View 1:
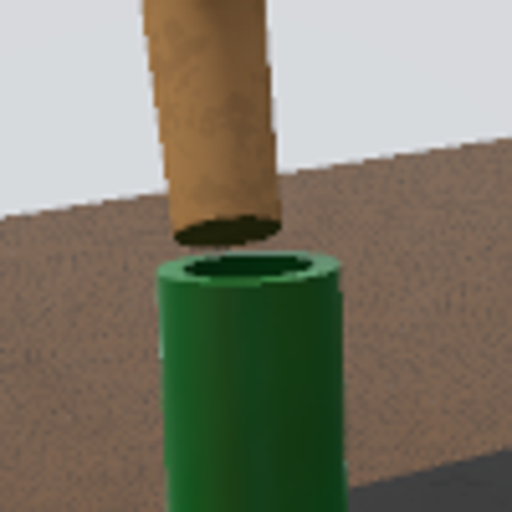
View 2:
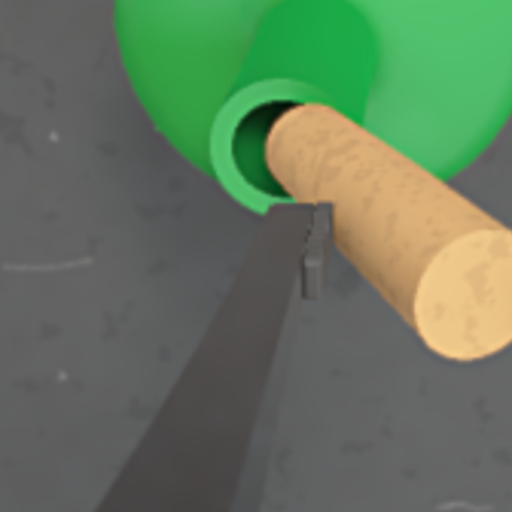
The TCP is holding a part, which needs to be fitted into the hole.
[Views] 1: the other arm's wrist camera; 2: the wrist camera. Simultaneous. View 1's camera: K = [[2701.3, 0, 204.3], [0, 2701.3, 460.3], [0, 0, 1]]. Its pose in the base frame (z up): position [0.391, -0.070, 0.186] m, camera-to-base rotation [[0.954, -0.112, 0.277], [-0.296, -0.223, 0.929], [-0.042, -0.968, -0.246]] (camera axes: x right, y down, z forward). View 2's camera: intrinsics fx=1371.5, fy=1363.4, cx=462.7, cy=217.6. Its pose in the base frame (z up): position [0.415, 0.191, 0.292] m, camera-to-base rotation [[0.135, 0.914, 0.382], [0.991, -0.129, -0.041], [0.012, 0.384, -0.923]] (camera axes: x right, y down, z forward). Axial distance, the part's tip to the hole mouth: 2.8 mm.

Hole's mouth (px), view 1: (248, 266)
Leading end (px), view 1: (227, 232)
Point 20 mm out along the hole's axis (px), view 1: (239, 49)
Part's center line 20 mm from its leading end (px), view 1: (206, 30)
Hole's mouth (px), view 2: (284, 149)
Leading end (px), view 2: (309, 147)
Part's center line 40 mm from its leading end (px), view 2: (465, 283)
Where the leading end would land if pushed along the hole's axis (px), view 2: (311, 139)
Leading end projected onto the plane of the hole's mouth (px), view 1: (229, 261)

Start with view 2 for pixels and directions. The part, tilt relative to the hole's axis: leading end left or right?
Left

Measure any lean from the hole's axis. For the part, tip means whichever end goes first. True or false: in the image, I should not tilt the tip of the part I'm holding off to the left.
True

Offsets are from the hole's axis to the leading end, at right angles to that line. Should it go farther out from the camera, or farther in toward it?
Farther out from the camera, 2.2 mm.

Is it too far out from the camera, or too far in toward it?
Too far in toward the camera, 2.2 mm.

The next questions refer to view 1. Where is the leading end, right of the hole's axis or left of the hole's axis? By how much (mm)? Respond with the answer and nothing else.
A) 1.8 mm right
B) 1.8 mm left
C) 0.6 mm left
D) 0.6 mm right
B
